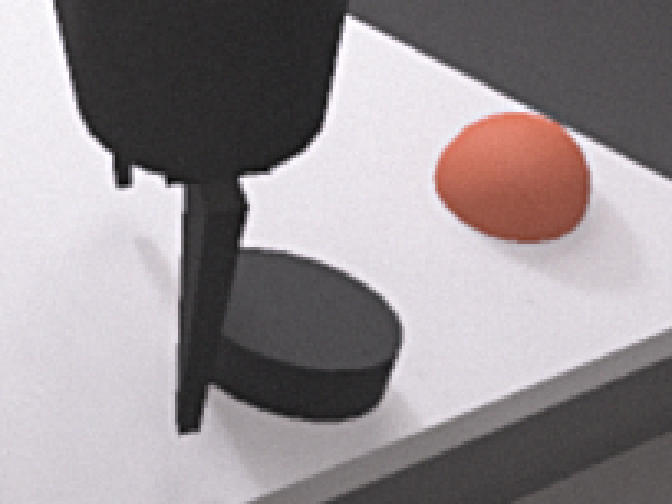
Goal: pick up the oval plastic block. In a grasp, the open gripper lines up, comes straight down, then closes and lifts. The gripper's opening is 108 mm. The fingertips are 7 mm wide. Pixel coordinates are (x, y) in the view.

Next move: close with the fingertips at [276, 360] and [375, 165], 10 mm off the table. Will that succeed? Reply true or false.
false
